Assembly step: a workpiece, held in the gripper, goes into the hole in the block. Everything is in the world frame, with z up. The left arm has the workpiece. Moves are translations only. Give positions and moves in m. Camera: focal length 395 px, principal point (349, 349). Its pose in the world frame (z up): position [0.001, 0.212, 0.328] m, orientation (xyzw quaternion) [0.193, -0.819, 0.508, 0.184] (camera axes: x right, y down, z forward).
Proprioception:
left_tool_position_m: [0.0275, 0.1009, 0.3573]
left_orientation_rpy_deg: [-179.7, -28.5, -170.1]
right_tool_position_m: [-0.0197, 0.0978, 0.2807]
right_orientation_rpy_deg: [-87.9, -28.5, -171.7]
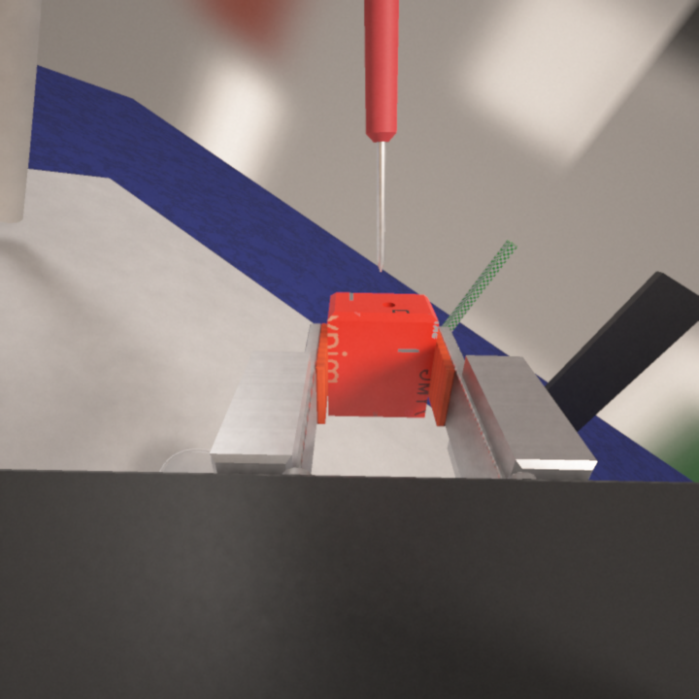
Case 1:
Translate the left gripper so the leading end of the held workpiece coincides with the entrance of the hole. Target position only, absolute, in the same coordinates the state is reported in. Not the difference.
[0.0205, 0.1014, 0.3505]
